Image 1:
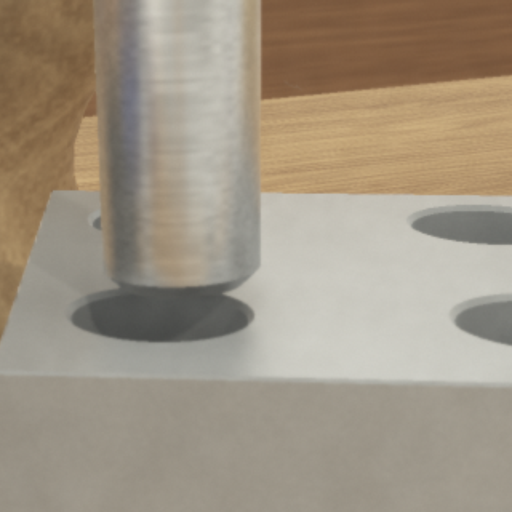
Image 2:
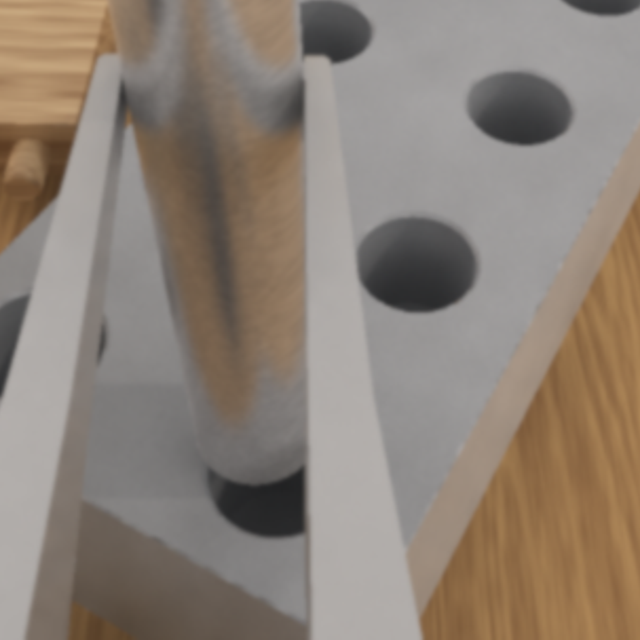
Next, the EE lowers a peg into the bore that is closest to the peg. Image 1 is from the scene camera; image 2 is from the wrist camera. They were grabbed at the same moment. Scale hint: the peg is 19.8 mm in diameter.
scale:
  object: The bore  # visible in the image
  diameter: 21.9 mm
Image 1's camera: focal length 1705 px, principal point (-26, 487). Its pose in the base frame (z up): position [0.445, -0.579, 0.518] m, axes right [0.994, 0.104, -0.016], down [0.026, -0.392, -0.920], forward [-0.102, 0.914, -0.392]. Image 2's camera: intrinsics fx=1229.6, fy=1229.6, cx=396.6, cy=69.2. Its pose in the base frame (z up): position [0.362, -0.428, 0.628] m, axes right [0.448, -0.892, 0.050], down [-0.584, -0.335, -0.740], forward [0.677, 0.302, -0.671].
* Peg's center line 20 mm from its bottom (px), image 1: (178, 121)
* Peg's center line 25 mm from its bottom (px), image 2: (248, 340)
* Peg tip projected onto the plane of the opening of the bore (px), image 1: (181, 301)
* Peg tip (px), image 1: (181, 281)
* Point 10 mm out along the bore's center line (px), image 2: (277, 432)
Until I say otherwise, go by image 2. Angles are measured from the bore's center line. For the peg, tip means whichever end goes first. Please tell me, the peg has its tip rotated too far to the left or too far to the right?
Too far to the right.
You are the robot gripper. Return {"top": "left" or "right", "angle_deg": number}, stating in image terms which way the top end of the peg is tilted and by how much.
{"top": "left", "angle_deg": 2}
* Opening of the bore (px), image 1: (159, 312)
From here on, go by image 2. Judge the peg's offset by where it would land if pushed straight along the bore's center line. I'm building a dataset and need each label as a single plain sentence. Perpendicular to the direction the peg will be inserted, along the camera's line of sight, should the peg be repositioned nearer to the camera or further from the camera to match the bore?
It should be repositioned nearer to the camera.
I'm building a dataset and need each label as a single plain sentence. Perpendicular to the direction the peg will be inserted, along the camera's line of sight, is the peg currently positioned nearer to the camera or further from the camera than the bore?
It is positioned further from the camera.
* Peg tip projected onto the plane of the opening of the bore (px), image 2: (260, 440)
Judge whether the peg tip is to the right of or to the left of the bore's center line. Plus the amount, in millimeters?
Left, 3 mm
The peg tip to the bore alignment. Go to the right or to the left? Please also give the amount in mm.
Right, 3 mm
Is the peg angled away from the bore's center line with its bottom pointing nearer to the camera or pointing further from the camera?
Further
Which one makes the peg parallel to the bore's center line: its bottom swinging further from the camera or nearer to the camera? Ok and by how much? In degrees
Nearer, 2°
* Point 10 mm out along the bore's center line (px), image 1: (161, 234)
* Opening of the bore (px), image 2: (278, 467)
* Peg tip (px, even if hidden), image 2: (260, 431)
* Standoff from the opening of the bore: 3 mm
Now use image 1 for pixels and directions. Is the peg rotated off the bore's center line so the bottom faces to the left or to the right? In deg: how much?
Right, 3°
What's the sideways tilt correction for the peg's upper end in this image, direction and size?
Right, 3°
